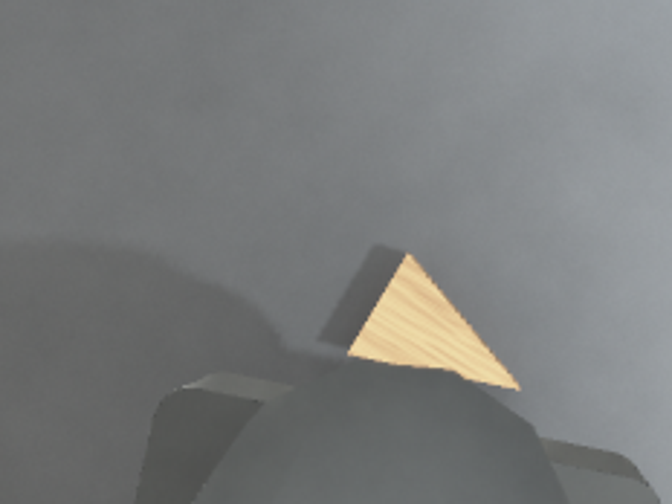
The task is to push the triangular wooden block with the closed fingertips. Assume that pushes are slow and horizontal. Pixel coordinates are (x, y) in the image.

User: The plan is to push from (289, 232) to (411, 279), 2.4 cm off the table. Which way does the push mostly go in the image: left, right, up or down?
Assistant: right

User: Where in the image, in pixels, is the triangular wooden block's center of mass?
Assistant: (426, 330)

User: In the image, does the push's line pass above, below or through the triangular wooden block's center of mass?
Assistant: Above it

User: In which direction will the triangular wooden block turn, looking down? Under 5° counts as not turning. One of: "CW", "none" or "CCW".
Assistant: CW
